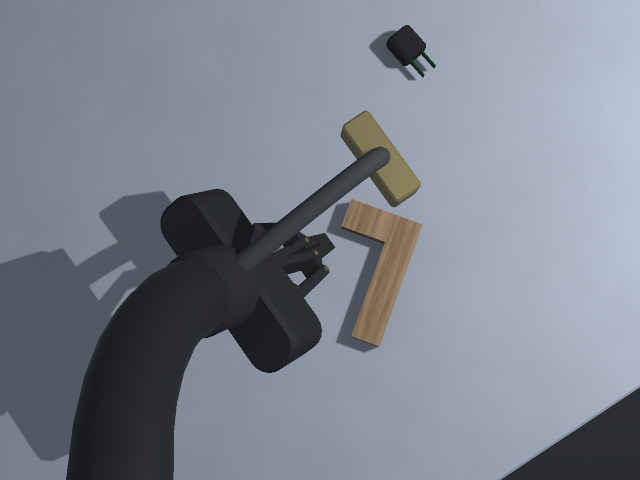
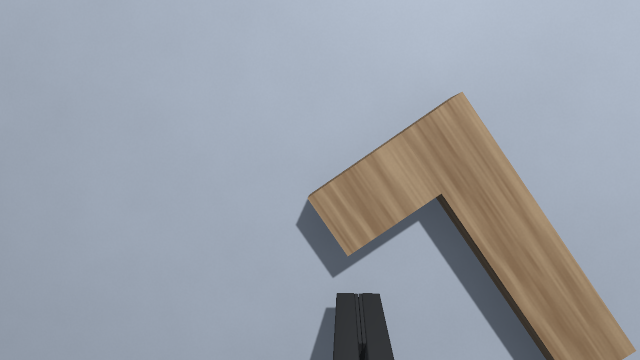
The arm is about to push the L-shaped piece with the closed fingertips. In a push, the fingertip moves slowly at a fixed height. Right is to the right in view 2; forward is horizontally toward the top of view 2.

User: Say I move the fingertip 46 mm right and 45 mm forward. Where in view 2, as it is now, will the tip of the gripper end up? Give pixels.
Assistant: (485, 186)

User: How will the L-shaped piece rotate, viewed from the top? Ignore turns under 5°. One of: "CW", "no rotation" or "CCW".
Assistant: CW

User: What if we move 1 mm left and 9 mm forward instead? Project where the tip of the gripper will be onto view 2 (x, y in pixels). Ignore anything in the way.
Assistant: (355, 284)

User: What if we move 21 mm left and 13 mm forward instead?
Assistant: (299, 273)

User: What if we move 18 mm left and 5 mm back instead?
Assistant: (307, 320)
